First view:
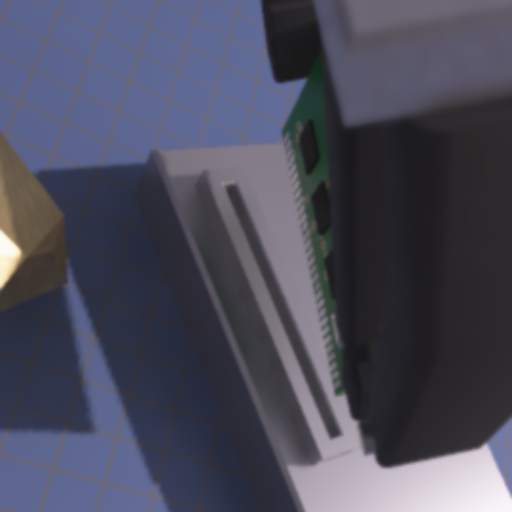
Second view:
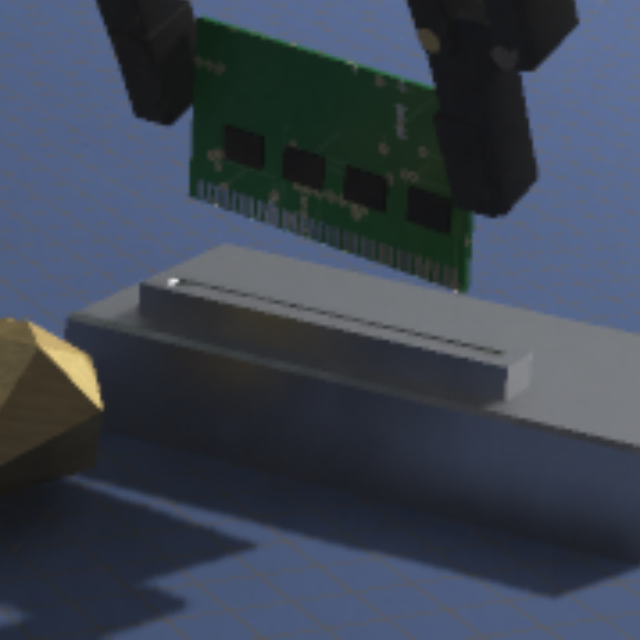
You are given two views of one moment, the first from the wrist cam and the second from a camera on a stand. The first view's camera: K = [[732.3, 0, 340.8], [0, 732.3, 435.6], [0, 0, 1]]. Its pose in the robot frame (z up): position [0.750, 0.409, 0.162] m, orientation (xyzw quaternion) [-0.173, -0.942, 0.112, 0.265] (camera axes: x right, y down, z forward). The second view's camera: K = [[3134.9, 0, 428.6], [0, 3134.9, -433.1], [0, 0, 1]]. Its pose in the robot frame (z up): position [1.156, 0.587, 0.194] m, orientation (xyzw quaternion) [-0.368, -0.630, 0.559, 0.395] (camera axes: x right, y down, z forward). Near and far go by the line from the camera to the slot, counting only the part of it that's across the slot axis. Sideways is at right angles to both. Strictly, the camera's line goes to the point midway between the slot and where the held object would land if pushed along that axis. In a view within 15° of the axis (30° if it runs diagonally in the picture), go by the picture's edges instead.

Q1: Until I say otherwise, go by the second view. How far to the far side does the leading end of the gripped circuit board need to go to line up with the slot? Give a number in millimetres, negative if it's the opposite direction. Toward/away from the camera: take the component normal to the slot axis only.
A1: -5.9
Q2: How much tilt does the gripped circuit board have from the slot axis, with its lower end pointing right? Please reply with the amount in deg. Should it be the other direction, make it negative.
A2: +2
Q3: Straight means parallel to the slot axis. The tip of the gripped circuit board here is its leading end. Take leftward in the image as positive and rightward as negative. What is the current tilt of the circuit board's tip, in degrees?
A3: -2°
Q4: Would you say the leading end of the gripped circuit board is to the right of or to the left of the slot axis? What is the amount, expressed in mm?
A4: left, 2.6 mm
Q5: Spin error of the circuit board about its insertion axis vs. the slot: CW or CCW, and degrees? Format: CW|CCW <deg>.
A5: CW 12
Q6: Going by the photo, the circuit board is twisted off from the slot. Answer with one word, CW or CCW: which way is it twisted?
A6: CW
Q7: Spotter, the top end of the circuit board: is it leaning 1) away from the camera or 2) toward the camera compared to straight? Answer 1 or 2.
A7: 2
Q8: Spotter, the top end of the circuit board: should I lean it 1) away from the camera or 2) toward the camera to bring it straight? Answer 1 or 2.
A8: 1
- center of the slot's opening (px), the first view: [281, 306]
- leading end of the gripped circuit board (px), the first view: [310, 259]
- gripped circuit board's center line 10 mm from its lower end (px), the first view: [326, 237]
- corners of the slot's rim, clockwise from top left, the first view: [224, 183], [235, 182], [341, 434], [330, 437]
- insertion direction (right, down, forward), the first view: [-0.46, 0.30, 0.83]
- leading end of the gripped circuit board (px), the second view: [324, 242]
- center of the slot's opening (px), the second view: [332, 316]
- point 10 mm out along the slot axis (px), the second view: [337, 261]
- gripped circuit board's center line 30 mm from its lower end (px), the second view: [333, 81]
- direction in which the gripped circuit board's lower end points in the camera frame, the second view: [-0.06, 0.98, 0.17]
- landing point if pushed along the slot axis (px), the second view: [318, 305]
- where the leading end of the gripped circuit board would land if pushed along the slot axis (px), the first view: [289, 284]
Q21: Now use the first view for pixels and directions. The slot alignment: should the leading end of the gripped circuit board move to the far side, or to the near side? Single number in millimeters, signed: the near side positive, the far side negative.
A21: +6.2
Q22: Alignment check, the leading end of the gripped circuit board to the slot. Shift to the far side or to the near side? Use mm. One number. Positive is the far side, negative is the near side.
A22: -6.2
